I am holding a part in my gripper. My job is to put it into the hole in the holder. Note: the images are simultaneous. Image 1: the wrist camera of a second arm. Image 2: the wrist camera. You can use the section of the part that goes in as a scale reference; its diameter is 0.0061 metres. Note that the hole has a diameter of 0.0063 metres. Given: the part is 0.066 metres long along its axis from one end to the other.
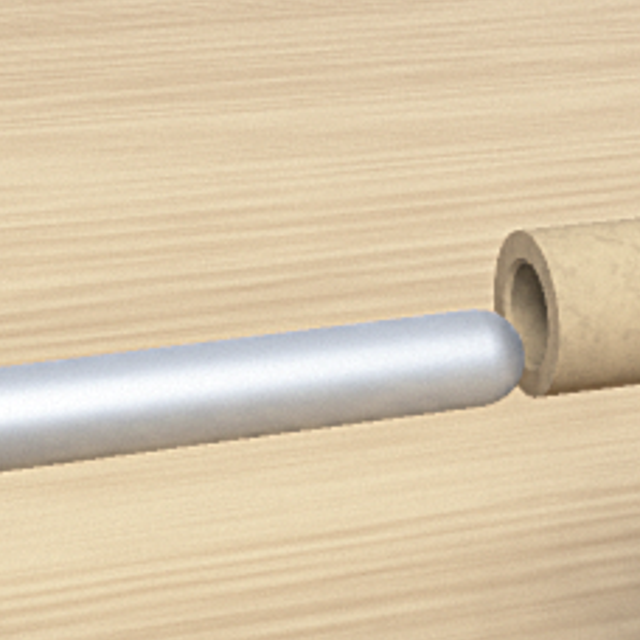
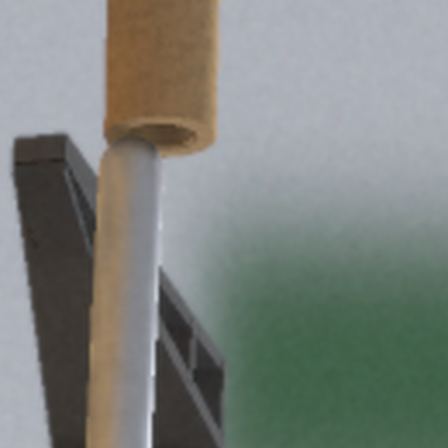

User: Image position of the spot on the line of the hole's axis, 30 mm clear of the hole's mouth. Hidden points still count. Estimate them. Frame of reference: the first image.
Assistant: (42, 369)
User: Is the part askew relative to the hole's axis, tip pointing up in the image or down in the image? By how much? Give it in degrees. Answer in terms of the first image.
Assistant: Up, 1°
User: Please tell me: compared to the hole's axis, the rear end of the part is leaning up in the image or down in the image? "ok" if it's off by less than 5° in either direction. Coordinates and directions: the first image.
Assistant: ok
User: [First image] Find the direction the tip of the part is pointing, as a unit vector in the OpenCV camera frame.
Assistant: [0.94, -0.12, 0.33]
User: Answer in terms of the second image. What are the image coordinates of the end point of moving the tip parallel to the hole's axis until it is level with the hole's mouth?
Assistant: (132, 137)
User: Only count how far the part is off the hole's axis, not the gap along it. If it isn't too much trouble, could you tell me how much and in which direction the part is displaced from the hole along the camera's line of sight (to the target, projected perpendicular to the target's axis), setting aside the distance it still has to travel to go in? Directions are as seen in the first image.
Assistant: 1.1 mm away from the camera
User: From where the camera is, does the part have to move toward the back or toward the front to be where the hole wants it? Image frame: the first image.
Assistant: front
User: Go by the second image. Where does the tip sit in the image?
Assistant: (132, 138)
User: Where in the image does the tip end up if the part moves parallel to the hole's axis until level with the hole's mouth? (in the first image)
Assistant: (523, 352)
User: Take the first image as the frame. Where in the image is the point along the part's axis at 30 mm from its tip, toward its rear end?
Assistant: (37, 414)
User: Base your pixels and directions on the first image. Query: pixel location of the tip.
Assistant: (521, 352)
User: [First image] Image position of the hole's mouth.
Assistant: (525, 314)
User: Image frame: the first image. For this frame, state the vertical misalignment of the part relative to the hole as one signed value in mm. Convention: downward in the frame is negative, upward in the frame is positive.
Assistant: -2.3 mm
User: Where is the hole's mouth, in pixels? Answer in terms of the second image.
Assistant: (160, 137)
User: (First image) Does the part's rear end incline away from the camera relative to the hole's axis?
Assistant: Yes
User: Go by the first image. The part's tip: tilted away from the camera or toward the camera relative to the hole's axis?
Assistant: Toward
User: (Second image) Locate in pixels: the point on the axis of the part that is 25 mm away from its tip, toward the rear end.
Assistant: (119, 409)
